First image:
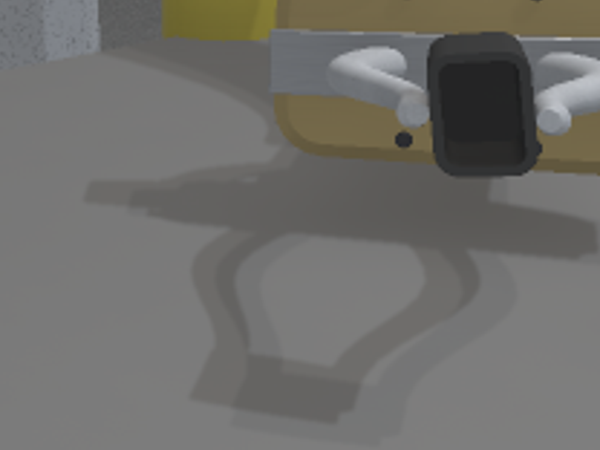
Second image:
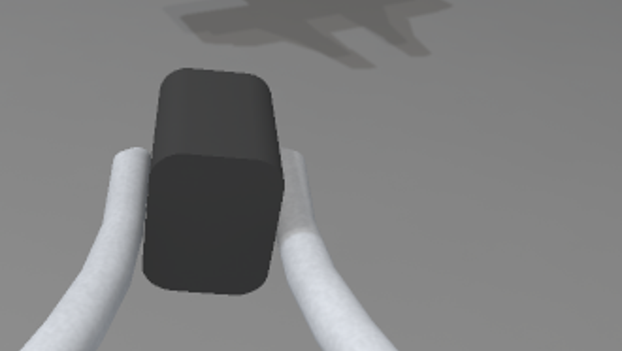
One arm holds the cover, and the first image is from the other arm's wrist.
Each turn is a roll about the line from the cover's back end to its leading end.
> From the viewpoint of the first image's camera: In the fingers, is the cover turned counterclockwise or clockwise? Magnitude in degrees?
counterclockwise, 6°
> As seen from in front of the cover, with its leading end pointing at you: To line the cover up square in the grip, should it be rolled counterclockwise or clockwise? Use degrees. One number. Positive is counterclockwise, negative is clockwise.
-6
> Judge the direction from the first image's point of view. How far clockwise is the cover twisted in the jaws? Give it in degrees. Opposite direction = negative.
-6
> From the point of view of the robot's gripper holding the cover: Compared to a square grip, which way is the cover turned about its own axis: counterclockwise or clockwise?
clockwise
